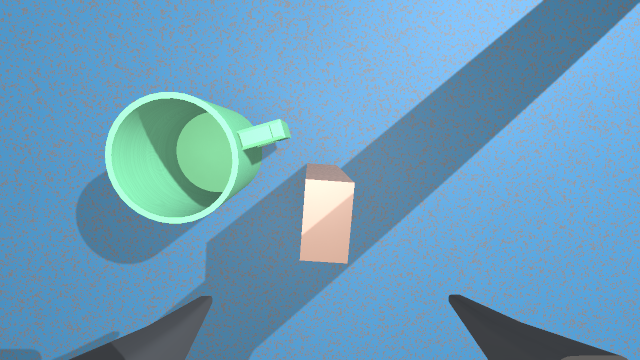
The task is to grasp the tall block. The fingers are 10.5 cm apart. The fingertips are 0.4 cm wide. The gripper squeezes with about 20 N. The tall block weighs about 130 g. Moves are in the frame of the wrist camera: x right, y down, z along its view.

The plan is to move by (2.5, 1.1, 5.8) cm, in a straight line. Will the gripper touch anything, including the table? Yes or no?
No
